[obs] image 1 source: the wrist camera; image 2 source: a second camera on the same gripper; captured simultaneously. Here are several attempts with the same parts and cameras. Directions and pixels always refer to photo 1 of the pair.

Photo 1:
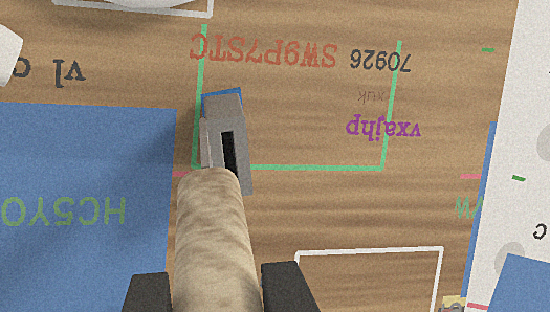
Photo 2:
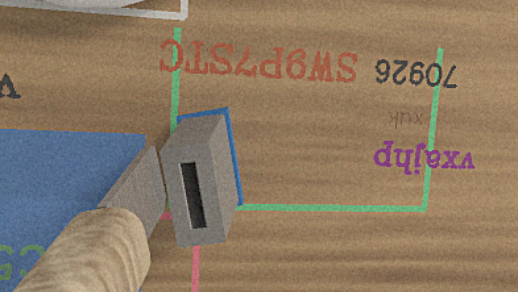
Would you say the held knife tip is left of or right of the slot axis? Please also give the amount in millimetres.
Left, 7 mm
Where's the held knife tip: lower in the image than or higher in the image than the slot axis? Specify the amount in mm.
Higher, 7 mm

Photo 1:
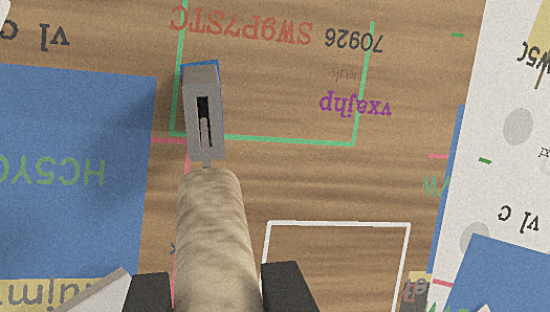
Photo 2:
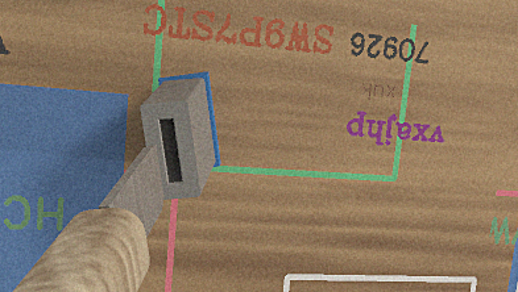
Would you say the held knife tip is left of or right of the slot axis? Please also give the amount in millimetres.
0 mm
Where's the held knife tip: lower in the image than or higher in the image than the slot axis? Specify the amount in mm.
0 mm
